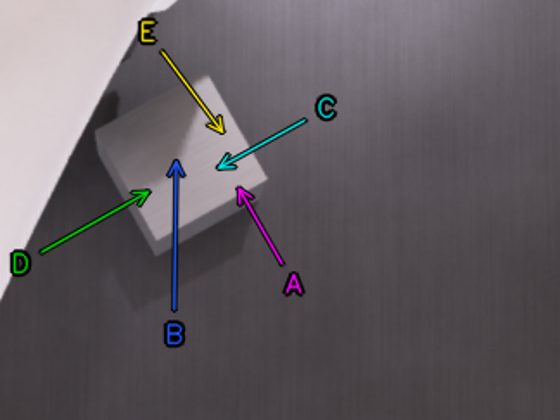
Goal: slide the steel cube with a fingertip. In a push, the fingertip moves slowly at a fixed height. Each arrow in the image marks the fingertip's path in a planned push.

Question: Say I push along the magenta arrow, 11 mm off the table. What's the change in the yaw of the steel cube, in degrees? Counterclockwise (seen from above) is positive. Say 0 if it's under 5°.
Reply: 10
